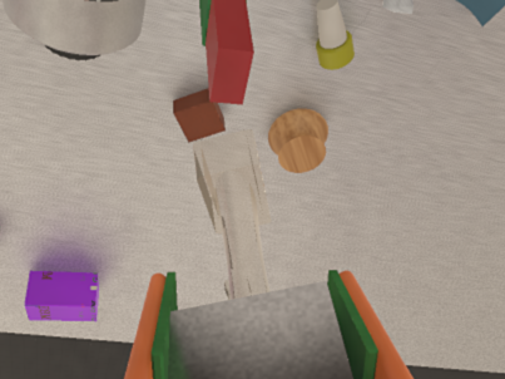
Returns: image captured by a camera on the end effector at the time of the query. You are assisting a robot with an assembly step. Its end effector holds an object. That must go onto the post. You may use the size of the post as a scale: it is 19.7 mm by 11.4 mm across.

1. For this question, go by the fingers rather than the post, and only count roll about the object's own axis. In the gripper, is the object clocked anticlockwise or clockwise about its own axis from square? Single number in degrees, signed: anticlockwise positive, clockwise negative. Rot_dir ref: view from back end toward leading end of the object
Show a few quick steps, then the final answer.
Across its leading end, its midline runs from (202, 173) to (259, 160)
Square in the fingers, that would run from (201, 169) to (259, 164)
So it's rolled about 12° anticlockwise
=> 12
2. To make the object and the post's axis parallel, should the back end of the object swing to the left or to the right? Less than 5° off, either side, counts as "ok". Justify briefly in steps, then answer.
Leading end at (230, 166)
50 mm back along its center line: (256, 330)
If it were straight, that would be at (246, 325)
The difference has a component of 9.4 px to the right
At about 4.47 px/mm, that's 9.4 / 4.47 = 2.1 mm
Its back end leans asin(2.1 / 50) = 2° that way, so its leading end points to the left
=> ok
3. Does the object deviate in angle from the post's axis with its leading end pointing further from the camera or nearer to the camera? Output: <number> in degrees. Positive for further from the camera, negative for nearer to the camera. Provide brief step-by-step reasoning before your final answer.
If it were straight, the object would be seen about 43° from end-on
It's seen about 47° from end-on
Its back end leans 47 - 43 = 4° further from the camera, so its leading end points nearer to the camera
=> -4
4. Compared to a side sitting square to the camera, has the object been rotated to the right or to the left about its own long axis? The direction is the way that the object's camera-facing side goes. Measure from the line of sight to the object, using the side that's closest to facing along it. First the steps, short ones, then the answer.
Across its leading end, its midline runs from (202, 173) to (259, 160)
Square to the camera, that would run from (202, 171) to (259, 161)
So it's rolled about 5° to the left
=> Left
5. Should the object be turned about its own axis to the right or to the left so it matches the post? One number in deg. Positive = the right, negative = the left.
21
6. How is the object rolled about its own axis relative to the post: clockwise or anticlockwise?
Anticlockwise
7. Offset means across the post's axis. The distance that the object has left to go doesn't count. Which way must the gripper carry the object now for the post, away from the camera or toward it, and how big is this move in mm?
Away from the camera, 5.8 mm.
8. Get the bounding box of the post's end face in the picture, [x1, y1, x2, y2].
[209, 48, 254, 105]
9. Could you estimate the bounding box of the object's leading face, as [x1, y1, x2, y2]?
[191, 127, 265, 201]
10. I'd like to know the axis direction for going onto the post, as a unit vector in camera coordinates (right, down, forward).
[-0.06, -0.83, 0.55]
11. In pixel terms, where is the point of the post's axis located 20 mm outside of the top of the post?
(235, 117)
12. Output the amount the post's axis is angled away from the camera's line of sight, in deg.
35°
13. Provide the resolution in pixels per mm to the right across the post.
3.1
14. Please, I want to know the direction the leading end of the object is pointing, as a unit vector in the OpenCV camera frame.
[-0.11, -0.86, 0.50]
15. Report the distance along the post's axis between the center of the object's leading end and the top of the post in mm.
47.1 mm
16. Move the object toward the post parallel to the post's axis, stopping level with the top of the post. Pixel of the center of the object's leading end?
(220, 63)
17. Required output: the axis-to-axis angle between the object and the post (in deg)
4°
